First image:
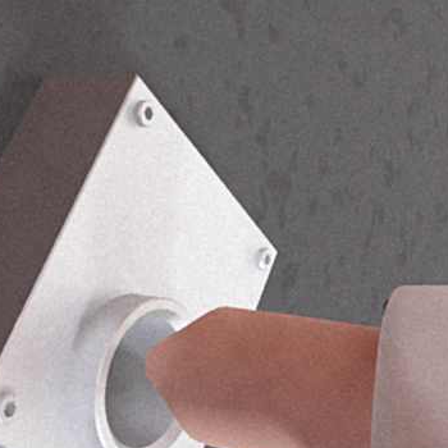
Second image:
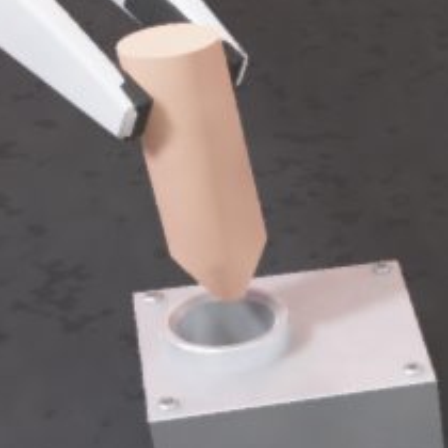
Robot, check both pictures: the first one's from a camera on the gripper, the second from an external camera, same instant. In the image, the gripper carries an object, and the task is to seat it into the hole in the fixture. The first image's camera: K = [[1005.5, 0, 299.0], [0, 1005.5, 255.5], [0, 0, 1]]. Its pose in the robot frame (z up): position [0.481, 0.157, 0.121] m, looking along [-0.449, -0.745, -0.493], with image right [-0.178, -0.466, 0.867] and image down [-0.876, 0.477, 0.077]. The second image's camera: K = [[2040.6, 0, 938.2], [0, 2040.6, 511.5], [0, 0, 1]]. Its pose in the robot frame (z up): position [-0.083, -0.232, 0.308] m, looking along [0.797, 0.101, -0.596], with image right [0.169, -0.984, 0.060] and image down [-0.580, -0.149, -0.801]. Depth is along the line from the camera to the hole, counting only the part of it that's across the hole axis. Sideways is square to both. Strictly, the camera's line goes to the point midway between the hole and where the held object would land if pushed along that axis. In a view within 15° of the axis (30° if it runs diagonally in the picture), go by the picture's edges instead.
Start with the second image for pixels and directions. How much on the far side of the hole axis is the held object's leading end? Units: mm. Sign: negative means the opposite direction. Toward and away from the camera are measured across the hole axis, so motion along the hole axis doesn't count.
+6
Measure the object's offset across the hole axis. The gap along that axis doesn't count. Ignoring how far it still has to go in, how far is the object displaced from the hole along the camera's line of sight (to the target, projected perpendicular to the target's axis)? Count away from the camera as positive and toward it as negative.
+6 mm
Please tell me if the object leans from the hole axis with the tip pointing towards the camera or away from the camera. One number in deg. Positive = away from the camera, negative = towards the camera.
-6
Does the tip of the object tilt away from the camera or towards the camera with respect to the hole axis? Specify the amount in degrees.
towards, 6°
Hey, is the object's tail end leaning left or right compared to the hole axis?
left
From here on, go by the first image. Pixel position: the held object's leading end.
(159, 363)
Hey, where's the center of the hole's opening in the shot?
(155, 384)
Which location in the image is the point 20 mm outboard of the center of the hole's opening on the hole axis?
(238, 399)
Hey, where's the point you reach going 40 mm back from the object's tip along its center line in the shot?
(326, 396)
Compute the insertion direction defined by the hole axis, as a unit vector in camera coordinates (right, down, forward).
[-0.87, -0.08, 0.49]
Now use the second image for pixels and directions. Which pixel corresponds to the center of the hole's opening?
(225, 317)
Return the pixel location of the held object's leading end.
(231, 295)
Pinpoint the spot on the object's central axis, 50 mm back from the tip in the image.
(190, 128)
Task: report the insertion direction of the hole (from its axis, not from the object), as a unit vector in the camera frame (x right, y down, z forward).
[-0.06, 0.80, 0.60]
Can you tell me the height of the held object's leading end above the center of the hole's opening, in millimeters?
4 mm
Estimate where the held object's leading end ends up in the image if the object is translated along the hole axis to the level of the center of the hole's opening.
(232, 305)
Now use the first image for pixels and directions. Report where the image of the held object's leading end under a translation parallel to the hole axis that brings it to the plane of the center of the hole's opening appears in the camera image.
(145, 360)
